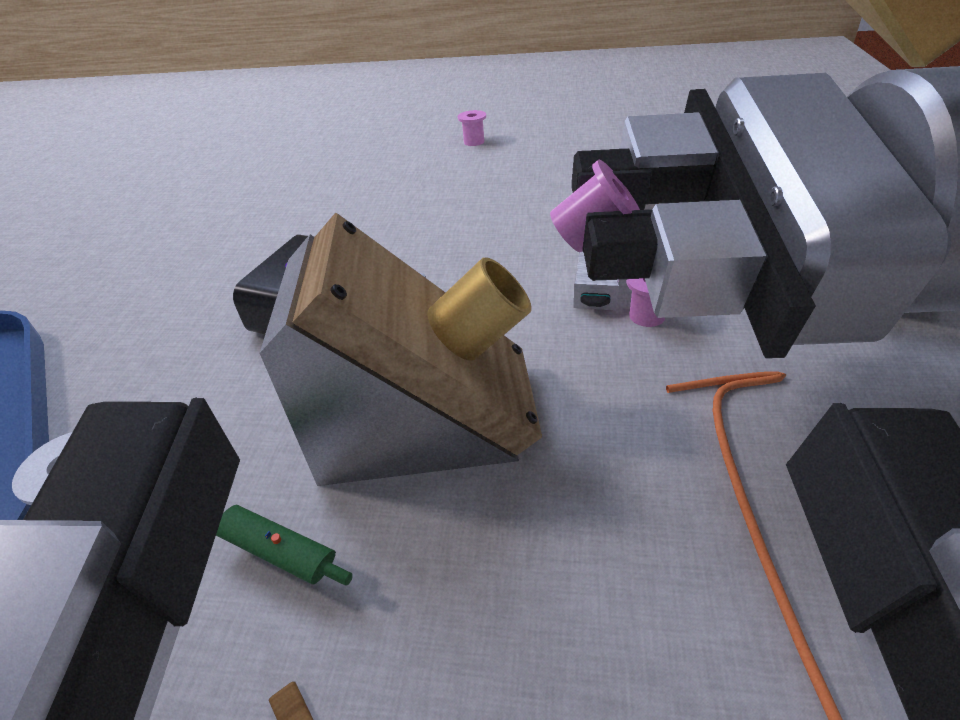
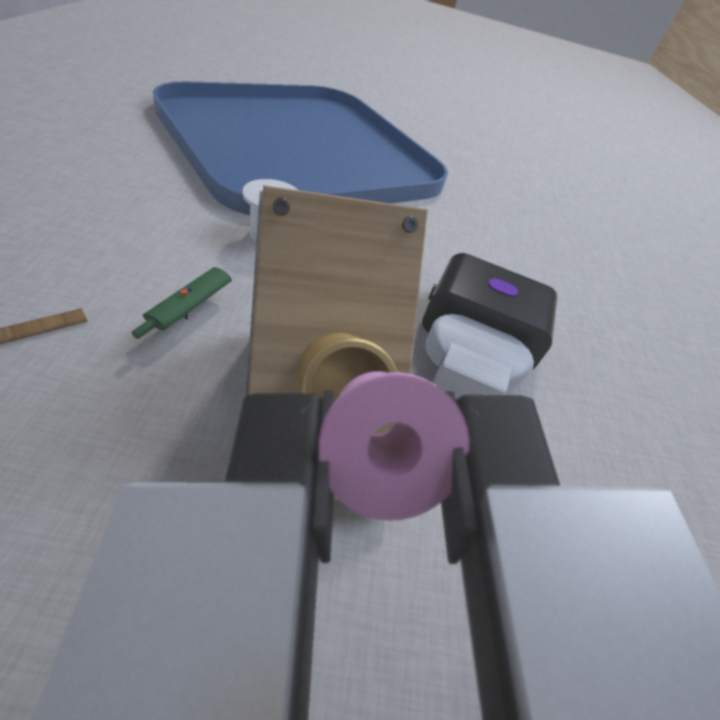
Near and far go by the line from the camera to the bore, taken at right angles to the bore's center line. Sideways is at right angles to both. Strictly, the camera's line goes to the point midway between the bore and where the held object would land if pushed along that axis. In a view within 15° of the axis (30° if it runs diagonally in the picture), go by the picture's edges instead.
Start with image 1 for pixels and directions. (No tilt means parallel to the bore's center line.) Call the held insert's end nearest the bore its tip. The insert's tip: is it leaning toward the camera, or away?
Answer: away

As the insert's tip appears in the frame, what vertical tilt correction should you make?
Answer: Tip tilted down
